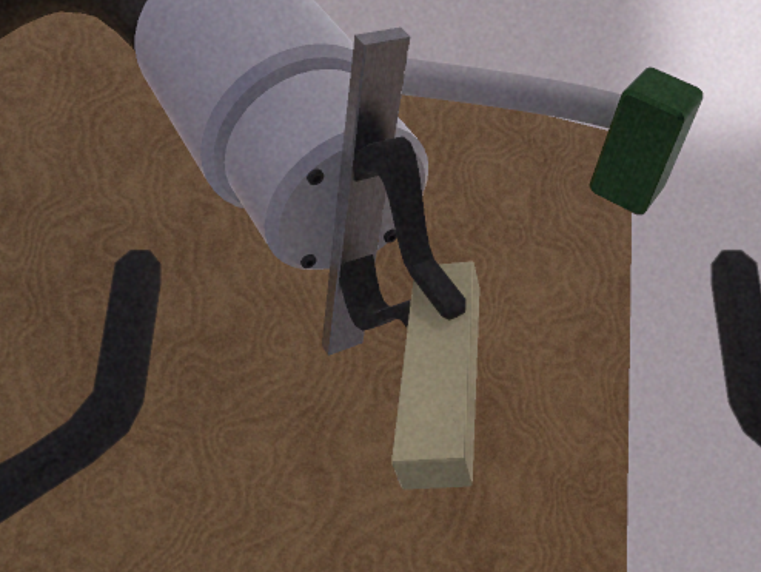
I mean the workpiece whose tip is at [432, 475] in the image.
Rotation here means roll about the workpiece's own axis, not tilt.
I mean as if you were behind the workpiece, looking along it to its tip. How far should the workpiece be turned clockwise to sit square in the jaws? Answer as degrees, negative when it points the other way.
-20

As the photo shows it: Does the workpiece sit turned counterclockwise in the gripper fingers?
yes

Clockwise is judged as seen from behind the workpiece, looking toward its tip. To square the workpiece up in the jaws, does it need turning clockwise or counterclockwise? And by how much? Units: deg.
20° counterclockwise
